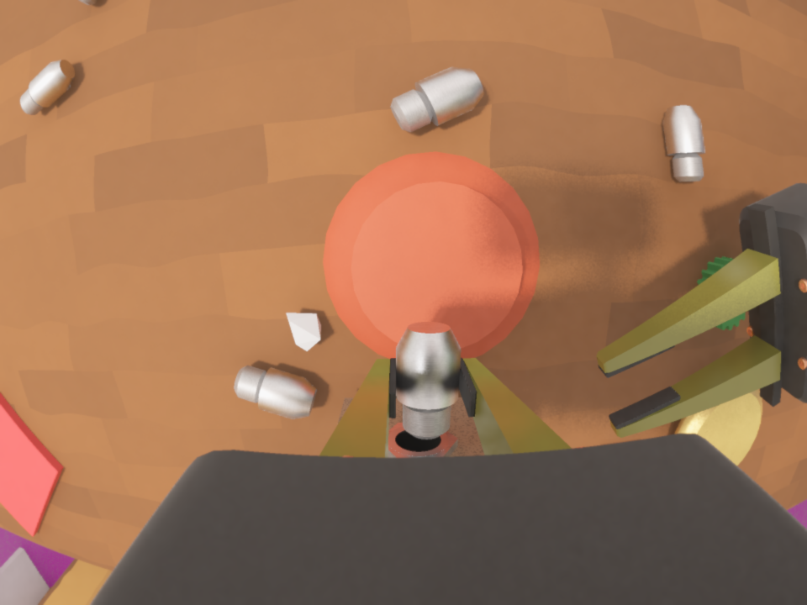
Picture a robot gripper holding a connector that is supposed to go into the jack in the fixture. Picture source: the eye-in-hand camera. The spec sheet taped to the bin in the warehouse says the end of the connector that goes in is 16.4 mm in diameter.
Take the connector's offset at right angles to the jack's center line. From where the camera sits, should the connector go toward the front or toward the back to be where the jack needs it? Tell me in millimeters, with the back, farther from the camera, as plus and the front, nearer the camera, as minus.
+3.0 mm
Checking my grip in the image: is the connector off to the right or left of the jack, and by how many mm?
Right, 2.7 mm
